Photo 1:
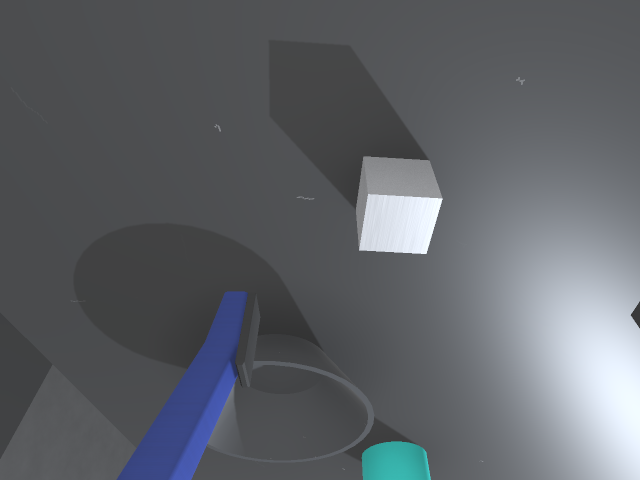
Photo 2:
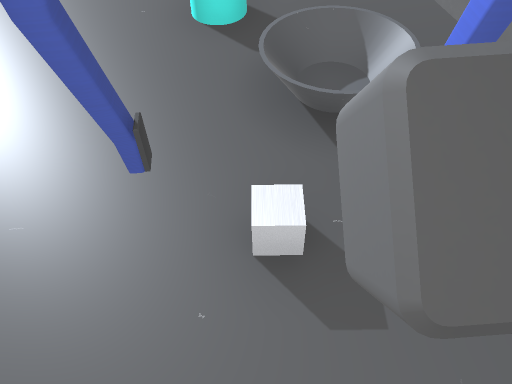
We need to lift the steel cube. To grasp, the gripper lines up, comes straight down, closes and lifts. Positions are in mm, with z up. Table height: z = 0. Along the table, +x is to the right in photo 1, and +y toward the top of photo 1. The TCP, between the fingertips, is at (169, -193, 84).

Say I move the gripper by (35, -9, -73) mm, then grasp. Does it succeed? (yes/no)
no

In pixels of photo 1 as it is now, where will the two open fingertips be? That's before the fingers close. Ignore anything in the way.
(367, 184) and (618, 180)
